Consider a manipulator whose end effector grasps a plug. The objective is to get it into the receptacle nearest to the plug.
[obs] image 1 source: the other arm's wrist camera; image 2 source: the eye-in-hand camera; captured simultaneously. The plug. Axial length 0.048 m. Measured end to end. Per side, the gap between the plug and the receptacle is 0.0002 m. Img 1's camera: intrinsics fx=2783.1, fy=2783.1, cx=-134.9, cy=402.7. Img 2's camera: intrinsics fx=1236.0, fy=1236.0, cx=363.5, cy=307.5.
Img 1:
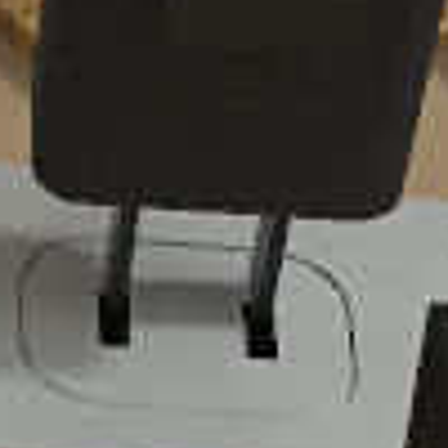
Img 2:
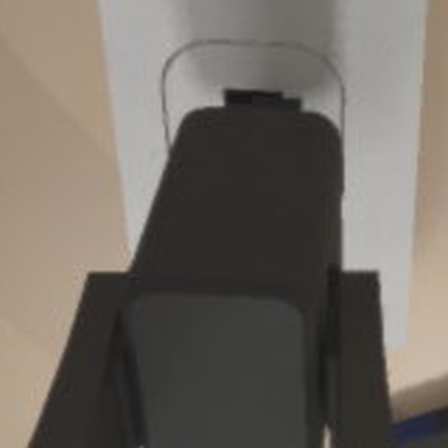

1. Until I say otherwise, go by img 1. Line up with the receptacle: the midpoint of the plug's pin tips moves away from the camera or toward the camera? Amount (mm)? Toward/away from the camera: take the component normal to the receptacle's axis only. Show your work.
Img 1: tip at (186, 298), receptacle at (186, 324)
Img 2: tip at (280, 144), receptacle at (254, 142)
Let g be the gap along the axis, d the offset away from img 1's camera, and s the offset to the right in img 1
s ≈ -0.5 mm
In img 1 it looks 2.3 mm out along the axis: 0.78 g + 0.63 d = 2.3
In img 2 it looks 3.3 mm across the axis (right is positive): 1.0 d + 0.09 s = 3.3
Solving: g = 0.2 mm, d = 3.3 mm
=> toward, 3.3 mm

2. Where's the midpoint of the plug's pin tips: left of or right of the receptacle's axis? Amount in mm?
left, 0.5 mm

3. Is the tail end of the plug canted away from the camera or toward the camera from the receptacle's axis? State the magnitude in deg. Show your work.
Tip at (186, 298)
20 mm back along its center line: (218, 110)
If it were straight, that would be at (220, 111)
The difference has a component of 0.1 px toward the camera
At about 6.88 px/mm, that's 0.1 / 6.88 = 0.0 mm
Its tail end leans asin(0.0 / 20) = 0° that way
=> 0°
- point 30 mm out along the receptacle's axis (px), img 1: (240, 35)
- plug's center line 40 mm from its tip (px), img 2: (236, 348)
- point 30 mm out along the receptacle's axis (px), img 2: (218, 288)
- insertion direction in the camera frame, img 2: [0.07, -0.64, 0.76]
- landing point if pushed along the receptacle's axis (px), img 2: (280, 143)
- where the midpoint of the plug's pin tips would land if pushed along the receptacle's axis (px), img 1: (185, 300)
